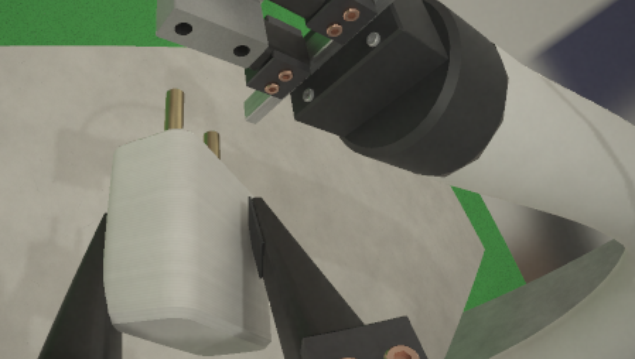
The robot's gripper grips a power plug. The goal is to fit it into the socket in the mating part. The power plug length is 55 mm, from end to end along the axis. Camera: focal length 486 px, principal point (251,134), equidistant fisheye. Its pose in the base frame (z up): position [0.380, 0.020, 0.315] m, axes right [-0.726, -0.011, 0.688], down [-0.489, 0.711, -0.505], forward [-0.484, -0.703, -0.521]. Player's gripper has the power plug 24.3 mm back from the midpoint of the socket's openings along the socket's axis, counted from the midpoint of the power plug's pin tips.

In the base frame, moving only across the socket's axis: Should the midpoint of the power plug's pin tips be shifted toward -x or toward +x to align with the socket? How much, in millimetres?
3.9 mm -x
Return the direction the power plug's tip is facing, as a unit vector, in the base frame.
[0.17, -0.98, 0.07]
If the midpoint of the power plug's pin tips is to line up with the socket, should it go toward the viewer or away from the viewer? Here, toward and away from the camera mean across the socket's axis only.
Toward
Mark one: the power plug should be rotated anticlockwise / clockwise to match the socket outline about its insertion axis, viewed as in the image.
anticlockwise
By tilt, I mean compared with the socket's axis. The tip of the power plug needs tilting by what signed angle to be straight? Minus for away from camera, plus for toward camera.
+2°
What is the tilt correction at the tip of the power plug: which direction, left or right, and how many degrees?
Left, 3°
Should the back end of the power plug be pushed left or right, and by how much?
Right, 3°
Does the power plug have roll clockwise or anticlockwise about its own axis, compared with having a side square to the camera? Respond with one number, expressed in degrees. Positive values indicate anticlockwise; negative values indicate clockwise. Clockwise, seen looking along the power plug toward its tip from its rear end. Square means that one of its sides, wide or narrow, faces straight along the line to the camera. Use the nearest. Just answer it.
29
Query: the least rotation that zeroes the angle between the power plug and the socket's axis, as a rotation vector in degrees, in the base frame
[1, 0, 3]
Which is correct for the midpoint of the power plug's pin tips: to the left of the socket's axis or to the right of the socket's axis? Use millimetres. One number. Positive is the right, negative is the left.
-6.3
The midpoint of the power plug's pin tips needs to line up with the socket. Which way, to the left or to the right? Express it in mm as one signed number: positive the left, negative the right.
-6.3
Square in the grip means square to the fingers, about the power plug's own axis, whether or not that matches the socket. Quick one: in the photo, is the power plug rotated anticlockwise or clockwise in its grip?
It's rotated anticlockwise in its grip.
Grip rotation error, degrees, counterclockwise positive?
+27°
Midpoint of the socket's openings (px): (213,40)
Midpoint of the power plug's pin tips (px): (194,114)
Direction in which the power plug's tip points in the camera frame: [-0.06, -0.82, 0.57]
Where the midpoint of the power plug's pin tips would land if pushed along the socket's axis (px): (191,44)
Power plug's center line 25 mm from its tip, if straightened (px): (199,206)
